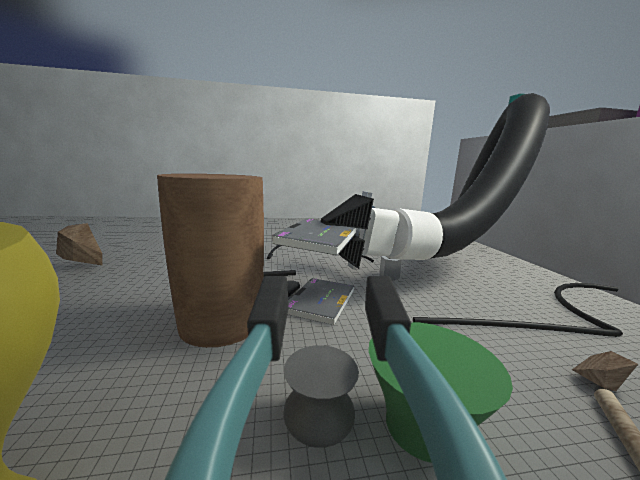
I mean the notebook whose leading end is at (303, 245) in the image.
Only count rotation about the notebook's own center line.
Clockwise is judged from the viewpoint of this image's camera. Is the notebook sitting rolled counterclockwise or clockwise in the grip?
counterclockwise
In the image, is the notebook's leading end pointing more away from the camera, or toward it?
toward
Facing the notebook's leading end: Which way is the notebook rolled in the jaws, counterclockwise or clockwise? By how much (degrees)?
3.8° counterclockwise
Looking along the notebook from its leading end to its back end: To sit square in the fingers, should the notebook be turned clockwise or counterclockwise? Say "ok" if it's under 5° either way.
ok
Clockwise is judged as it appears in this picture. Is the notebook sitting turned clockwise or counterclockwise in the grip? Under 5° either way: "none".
none
